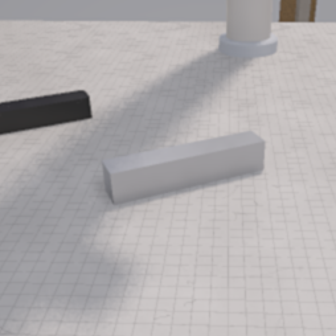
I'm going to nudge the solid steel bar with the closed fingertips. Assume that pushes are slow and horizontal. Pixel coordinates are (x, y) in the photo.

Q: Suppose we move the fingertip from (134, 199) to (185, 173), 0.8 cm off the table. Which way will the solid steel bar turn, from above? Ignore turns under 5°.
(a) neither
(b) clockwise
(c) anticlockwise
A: b
